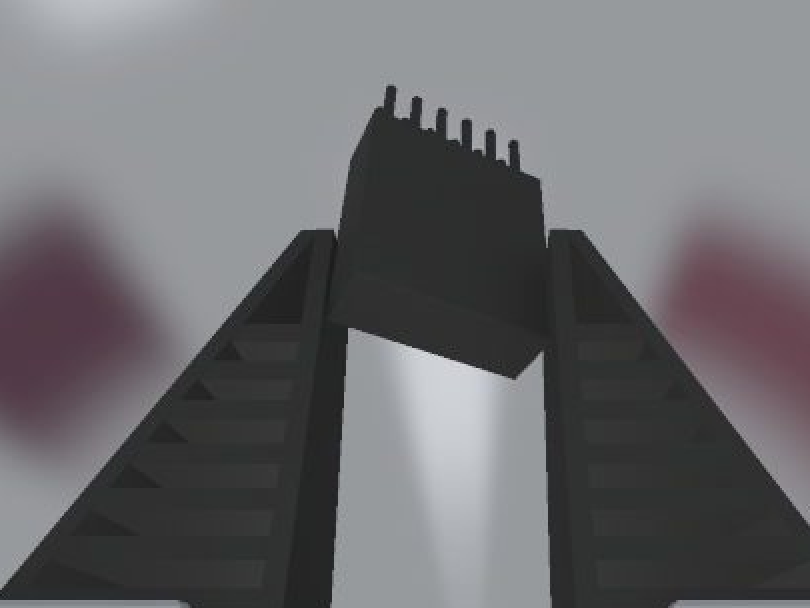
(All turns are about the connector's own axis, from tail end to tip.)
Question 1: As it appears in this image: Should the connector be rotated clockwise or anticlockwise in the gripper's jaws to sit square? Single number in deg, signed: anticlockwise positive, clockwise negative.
+28
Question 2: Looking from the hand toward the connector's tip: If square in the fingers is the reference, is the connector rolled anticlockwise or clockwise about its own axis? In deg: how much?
28 degrees clockwise
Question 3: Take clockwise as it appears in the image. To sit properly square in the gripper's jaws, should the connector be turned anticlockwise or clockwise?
Anticlockwise
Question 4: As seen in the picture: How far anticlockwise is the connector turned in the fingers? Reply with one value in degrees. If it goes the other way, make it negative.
-28
